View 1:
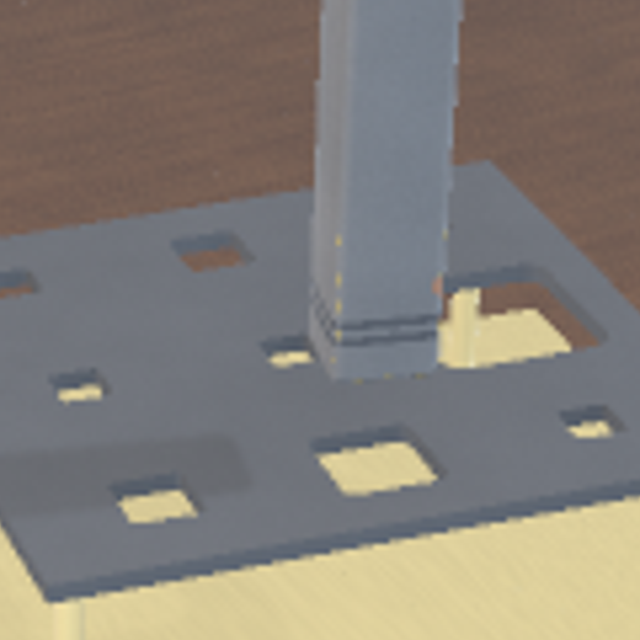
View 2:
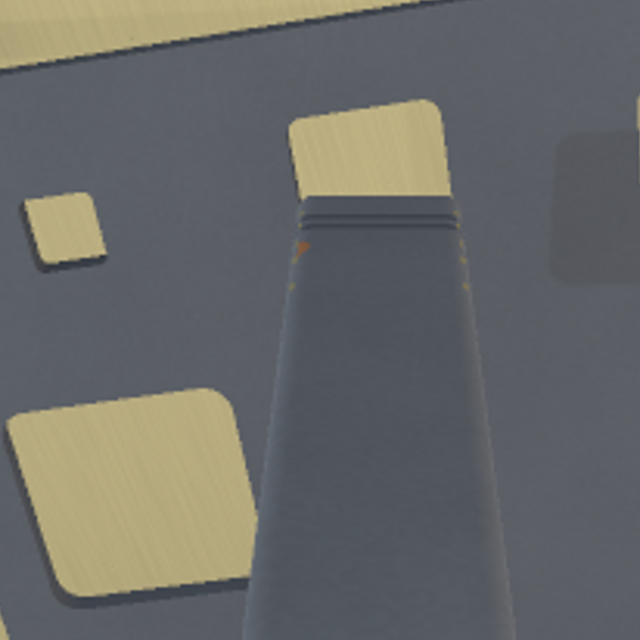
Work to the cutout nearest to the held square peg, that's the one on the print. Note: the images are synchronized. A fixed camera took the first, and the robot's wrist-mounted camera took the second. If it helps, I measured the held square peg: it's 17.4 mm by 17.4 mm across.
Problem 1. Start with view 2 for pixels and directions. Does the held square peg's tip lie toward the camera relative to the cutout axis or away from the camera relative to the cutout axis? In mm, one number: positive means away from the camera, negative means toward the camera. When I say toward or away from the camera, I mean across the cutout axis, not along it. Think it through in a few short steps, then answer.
View 2: tip at (379, 270), cutout at (372, 186)
View 1: tip at (372, 355), cutout at (377, 458)
Let g be the gap along the axis, d the offset away from view 2's camera, and s the offset to the right in view 2
s ≈ 1.1 mm
In view 2 it looks 8.8 mm out along the axis: 0.31 g + 0.95 d - 0.01 s = 8.8
In view 1 it looks 16.4 mm out along the axis: 0.86 g + 0.5 d - 0.12 s = 16.4
Solving: g = 17.1 mm, d = 3.7 mm
Final answer: 3.7
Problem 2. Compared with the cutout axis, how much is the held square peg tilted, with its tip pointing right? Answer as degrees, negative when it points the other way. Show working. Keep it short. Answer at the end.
Tip at (379, 270)
50 mm back along its center line: (379, 492)
If it were straight, that would be at (372, 494)
The difference has a component of 6.8 px right
At about 12.07 px/mm, that's 6.8 / 12.07 = 0.6 mm
Its rear end leans asin(0.6 / 50) = 1° that way, so its tip points left
Final answer: -1
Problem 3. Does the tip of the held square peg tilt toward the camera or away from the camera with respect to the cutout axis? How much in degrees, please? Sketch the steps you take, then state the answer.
If it were straight, the held square peg would be seen about 21° from end-on
It's seen about 21° from end-on
Its rear end leans 21 - 21 = 0°
Final answer: 0°
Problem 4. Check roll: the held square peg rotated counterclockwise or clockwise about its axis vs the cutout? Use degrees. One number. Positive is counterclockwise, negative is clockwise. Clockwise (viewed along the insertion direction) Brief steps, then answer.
Across its tip, its midline runs from (308, 270) to (449, 270)
Matched to the cutout, that would run from (309, 281) to (448, 260)
So it's rolled about 9° clockwise
Final answer: -9
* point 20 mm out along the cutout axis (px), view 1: (384, 350)
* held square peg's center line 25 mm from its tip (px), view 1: (379, 214)
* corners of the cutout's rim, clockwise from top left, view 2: (283, 121), (438, 97), (458, 249), (311, 270)
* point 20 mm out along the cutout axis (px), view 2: (369, 247)
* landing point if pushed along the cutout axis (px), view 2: (380, 217)
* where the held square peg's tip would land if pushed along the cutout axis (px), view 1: (366, 447)
